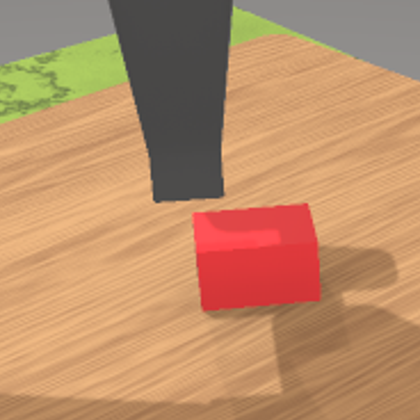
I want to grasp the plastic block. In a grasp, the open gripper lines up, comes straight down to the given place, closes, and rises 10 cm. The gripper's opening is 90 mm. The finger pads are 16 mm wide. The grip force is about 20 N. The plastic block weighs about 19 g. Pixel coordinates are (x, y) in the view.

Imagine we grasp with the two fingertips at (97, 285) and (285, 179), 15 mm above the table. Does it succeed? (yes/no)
no
